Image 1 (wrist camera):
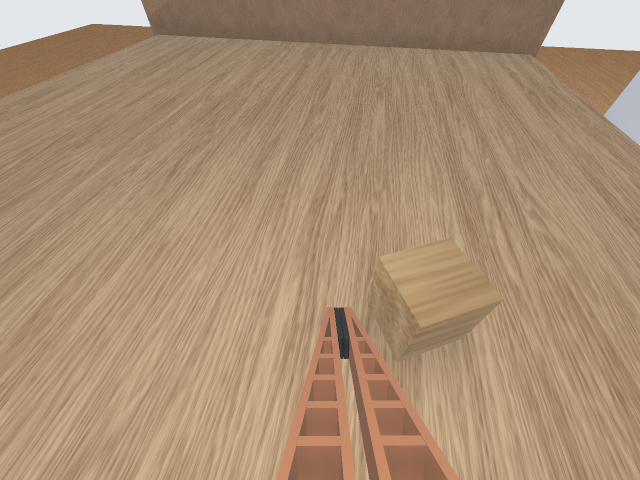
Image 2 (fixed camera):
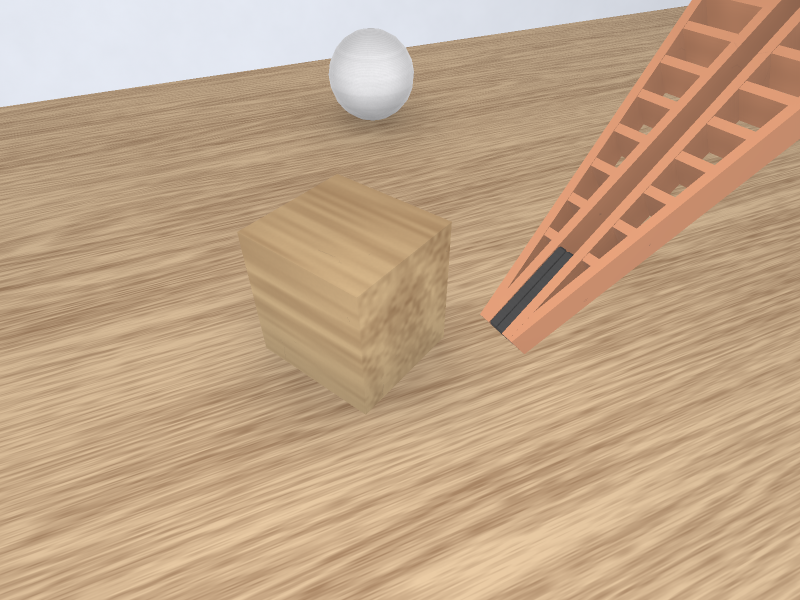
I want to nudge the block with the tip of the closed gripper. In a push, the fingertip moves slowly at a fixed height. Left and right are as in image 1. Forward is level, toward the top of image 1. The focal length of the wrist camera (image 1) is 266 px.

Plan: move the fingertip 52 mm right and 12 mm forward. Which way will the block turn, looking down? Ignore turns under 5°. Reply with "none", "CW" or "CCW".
CCW
